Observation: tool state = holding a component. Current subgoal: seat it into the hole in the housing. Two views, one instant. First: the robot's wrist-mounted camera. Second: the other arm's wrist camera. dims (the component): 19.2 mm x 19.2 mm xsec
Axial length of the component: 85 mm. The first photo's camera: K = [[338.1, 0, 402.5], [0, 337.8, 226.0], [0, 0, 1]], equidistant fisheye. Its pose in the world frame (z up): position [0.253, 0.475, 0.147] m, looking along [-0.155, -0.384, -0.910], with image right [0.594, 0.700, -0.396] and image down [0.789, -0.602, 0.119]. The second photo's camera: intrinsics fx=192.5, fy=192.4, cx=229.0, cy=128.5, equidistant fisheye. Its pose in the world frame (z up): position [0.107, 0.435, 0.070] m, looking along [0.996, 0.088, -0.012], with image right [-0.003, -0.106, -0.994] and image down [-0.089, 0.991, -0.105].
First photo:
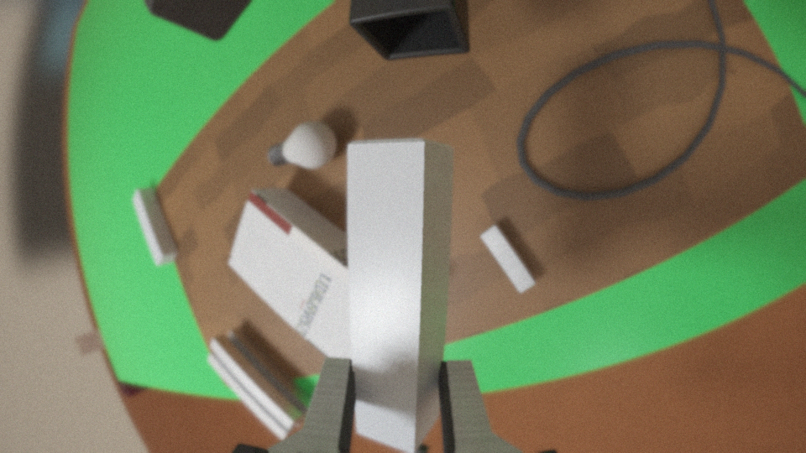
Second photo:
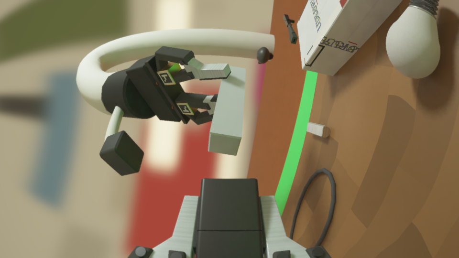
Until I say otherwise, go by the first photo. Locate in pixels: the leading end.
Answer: x=403, y=142
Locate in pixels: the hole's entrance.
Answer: x=414, y=37
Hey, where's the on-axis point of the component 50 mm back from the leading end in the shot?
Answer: x=400, y=333
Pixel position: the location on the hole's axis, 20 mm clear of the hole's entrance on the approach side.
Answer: x=412, y=105
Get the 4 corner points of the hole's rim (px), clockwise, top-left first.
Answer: x=359, y=25, x=445, y=12, x=460, y=50, x=390, y=57
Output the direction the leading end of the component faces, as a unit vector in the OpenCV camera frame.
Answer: [0.02, -0.99, -0.16]
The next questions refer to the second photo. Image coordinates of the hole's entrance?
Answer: x=229, y=190
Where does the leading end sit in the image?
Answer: x=223, y=145
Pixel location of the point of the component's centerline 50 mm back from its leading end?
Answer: x=230, y=96
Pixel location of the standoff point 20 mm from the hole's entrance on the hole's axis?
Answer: x=229, y=160
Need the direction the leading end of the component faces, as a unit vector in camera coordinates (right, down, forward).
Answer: [-0.09, 0.72, -0.68]
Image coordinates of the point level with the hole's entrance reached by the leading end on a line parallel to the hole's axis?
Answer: x=222, y=189
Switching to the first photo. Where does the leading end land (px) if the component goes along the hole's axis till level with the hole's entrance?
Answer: x=406, y=32
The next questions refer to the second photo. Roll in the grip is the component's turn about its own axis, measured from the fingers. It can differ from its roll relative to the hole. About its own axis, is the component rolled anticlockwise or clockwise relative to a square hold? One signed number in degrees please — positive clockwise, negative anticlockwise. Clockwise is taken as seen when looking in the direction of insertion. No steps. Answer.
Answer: -27
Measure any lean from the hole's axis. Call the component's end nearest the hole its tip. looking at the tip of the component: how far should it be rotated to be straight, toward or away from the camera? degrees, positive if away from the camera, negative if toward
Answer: -2°
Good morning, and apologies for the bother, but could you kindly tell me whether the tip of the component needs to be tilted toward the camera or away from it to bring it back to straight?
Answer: Toward
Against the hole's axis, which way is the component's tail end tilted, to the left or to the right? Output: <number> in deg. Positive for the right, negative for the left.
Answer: 5
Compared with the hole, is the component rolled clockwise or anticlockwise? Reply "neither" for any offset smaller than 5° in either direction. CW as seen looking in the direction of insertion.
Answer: Anticlockwise
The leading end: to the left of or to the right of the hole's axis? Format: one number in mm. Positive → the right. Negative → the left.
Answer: -3.6
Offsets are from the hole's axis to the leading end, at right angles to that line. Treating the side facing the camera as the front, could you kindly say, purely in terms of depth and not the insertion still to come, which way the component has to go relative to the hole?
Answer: Toward the back
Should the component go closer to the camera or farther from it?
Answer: Farther
